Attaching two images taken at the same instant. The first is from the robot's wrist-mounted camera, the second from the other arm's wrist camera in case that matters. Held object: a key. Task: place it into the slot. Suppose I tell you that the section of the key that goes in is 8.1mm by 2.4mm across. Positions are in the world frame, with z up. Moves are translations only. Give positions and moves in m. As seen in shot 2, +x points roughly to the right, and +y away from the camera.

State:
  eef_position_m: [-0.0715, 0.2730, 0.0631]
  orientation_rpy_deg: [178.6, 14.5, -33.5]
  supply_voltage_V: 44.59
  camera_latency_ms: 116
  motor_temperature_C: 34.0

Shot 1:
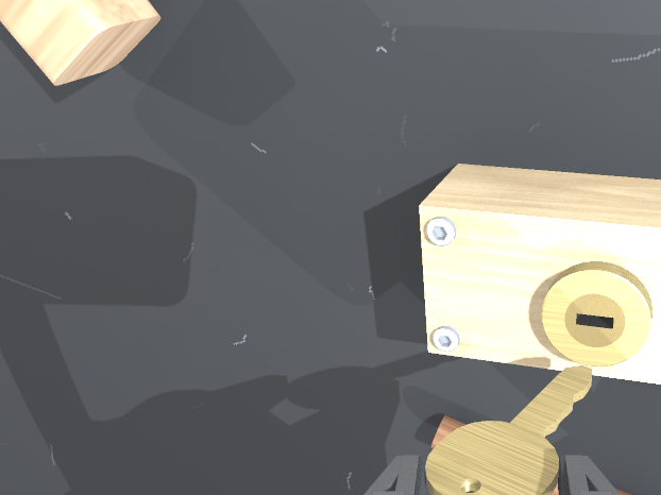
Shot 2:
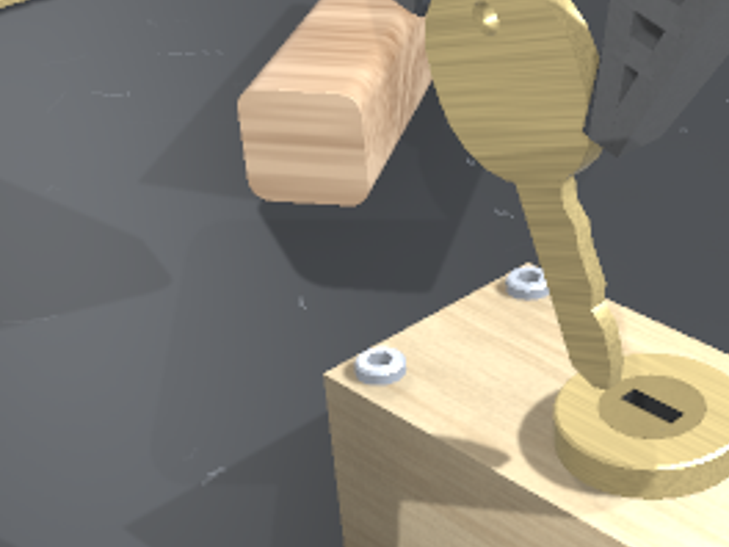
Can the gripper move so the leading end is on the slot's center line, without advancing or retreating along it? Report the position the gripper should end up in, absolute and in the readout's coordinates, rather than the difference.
[-0.0666, 0.2803, 0.0631]
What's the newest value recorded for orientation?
[178.6, 14.5, -33.5]
